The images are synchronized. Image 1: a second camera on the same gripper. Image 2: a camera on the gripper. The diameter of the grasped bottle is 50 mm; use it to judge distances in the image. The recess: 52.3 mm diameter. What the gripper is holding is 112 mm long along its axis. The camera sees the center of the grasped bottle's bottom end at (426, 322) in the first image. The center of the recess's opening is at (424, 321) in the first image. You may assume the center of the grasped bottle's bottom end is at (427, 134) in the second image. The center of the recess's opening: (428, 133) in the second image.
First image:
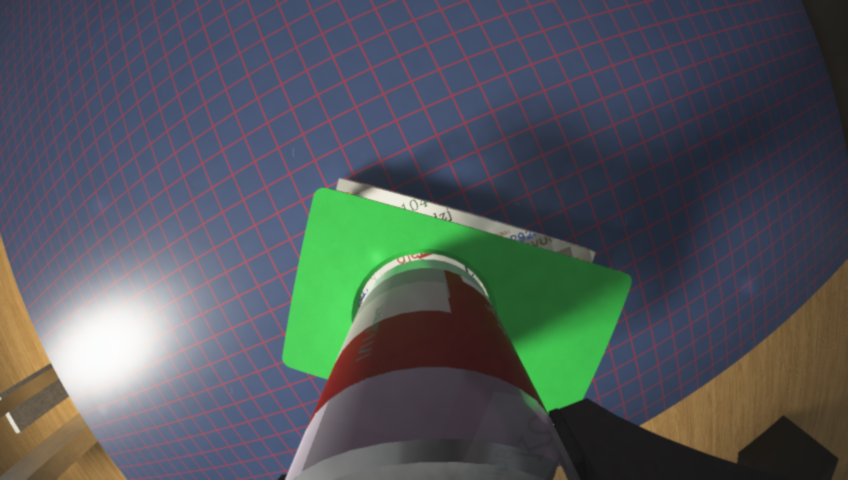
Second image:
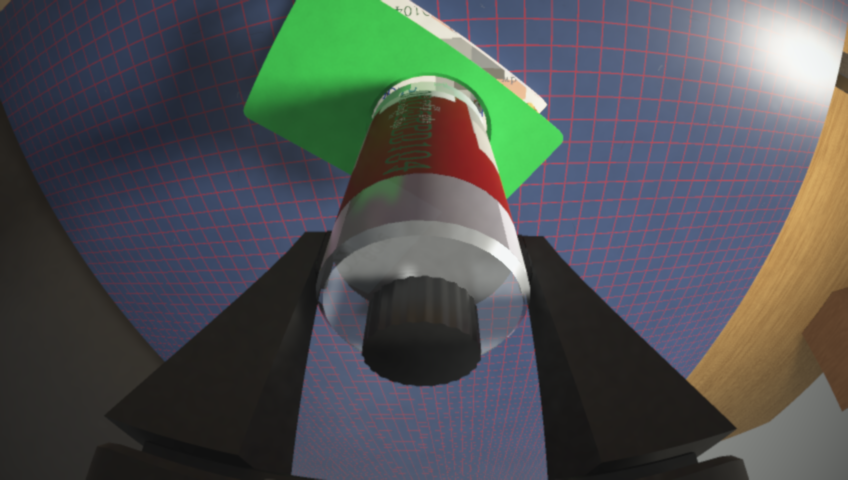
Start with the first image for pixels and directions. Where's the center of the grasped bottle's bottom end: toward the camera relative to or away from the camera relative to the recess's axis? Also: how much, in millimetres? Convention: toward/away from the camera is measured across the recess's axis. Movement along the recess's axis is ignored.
0 mm

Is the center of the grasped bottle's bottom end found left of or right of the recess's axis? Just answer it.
right

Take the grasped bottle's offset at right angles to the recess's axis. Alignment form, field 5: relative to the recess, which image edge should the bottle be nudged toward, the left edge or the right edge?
Left edge

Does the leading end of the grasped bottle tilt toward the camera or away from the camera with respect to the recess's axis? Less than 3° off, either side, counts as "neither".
neither

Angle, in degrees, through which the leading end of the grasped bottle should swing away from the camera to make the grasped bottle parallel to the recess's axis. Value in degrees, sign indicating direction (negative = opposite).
0
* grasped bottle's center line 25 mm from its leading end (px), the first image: (427, 351)
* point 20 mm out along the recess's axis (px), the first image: (424, 343)
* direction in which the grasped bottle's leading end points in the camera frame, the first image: [-0.01, -0.17, 0.99]
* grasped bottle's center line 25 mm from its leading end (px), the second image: (426, 160)
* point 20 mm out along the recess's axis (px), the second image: (428, 153)
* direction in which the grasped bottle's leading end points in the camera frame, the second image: [0.02, -0.63, 0.77]
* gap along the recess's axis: 1 mm
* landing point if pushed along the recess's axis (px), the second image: (427, 133)
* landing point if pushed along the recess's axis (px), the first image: (426, 320)
